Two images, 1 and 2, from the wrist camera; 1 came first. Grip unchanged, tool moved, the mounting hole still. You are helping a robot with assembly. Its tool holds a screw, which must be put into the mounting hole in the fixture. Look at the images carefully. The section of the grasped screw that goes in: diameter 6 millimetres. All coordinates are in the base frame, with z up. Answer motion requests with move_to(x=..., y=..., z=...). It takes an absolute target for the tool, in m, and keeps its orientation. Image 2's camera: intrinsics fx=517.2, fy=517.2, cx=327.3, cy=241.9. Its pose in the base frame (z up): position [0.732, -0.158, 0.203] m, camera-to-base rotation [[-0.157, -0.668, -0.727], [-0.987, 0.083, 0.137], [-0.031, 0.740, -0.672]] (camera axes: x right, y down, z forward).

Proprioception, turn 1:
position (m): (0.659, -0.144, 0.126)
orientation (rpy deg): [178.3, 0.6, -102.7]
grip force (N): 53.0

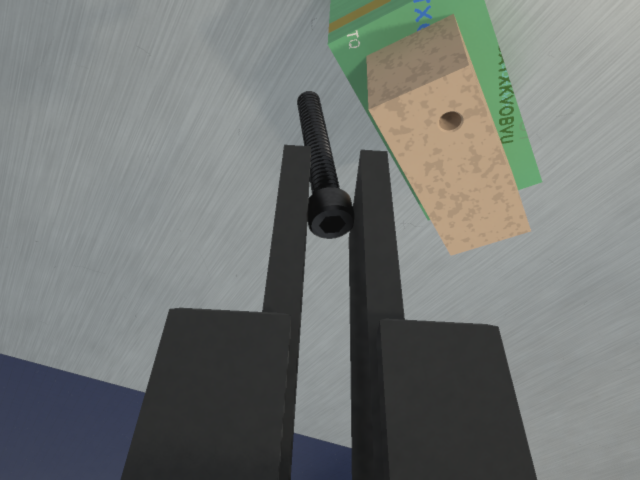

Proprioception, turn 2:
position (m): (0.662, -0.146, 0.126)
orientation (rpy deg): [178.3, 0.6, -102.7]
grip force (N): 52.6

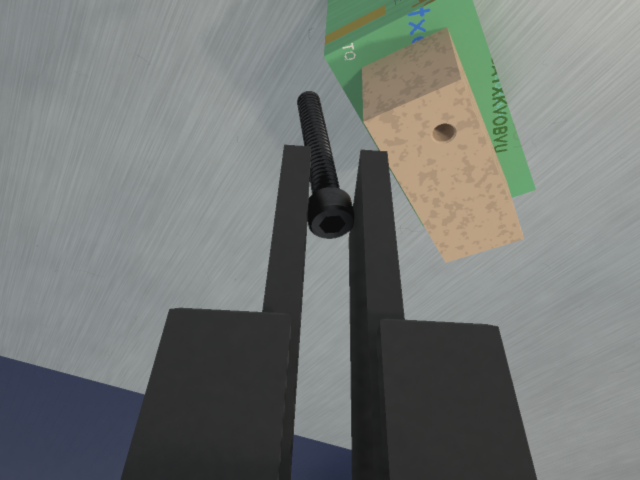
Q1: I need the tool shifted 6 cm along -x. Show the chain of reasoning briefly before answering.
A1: Now at (0.662, -0.146, 0.126)
Move by (-0.060, 0.000, 0.000)
x: 0.662 - 0.060 = 0.602
y: -0.146 + 0.000 = -0.146
z: 0.126 + 0.000 = 0.126
Answer: move_to(x=0.602, y=-0.146, z=0.126)
